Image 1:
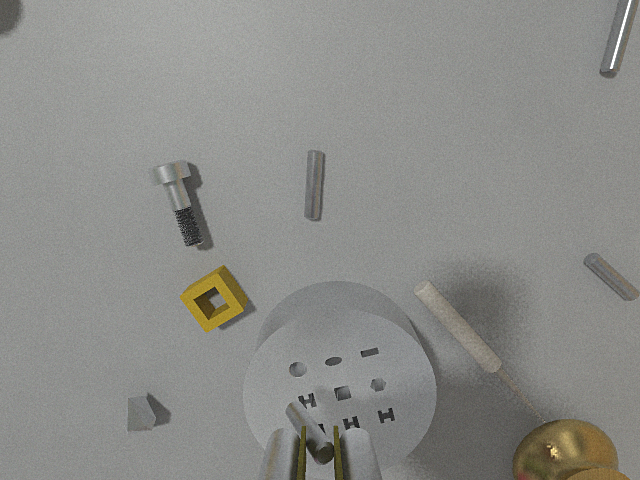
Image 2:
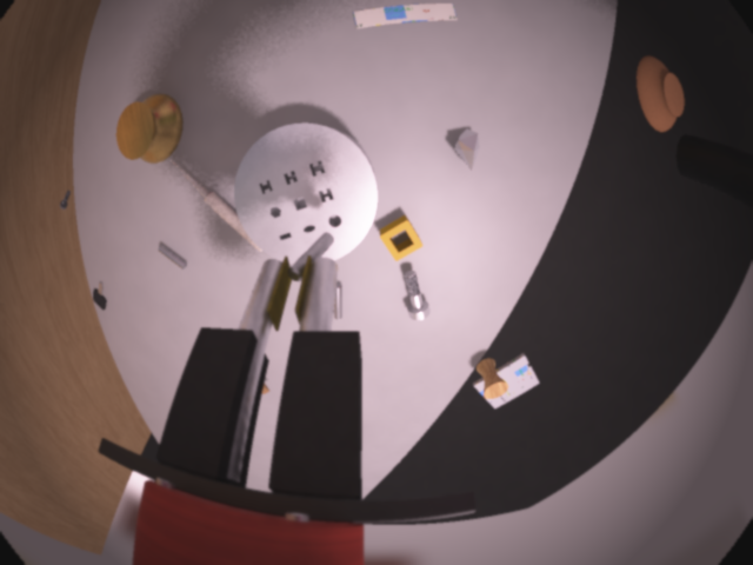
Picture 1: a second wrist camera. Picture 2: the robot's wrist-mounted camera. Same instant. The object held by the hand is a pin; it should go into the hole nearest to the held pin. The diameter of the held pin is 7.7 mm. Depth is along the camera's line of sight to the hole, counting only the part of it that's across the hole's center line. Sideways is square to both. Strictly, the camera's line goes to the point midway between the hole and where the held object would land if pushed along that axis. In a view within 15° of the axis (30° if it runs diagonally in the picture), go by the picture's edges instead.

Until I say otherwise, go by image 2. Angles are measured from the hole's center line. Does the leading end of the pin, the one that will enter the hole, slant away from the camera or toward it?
toward
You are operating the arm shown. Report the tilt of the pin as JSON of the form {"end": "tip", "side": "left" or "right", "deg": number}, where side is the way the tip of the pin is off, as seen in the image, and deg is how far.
{"end": "tip", "side": "right", "deg": 15}
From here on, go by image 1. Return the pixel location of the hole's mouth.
(297,369)
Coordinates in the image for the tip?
(294,409)
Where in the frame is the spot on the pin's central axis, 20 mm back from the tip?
(310,433)
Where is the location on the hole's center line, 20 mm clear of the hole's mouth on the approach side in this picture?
(295,395)
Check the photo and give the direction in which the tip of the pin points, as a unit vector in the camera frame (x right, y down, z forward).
[-0.35, -0.05, 0.93]
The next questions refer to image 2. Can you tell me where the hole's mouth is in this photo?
(335,221)
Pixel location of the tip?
(328,237)
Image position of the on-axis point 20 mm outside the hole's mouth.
(331,231)
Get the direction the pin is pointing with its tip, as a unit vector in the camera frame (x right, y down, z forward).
[0.34, -0.59, 0.73]
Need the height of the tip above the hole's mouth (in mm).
30
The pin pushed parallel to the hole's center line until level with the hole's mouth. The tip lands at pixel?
(334,221)
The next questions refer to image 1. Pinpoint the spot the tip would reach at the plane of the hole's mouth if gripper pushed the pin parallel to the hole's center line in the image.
(297,370)
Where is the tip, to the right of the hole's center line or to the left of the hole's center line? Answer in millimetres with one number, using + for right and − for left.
0
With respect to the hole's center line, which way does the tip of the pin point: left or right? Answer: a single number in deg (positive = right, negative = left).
-20
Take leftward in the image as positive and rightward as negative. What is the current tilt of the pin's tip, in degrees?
20°
